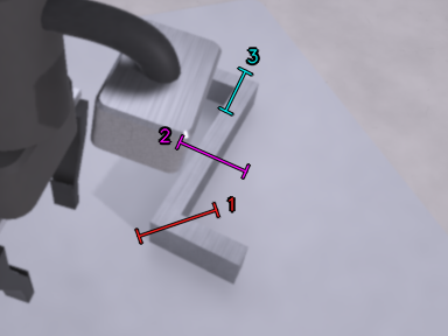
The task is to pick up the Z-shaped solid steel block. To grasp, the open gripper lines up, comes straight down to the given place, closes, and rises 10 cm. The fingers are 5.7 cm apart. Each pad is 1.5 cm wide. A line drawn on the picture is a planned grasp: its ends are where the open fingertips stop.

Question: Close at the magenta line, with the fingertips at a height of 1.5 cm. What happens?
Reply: It's held firmly, and lifts cleanly.
